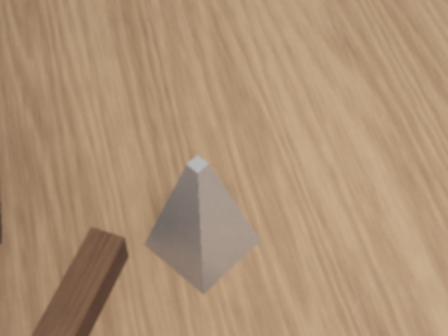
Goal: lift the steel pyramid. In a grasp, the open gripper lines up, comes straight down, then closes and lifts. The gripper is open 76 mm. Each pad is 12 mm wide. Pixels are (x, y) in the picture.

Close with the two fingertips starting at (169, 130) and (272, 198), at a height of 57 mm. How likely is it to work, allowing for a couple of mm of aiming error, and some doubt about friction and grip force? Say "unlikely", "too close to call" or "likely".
unlikely
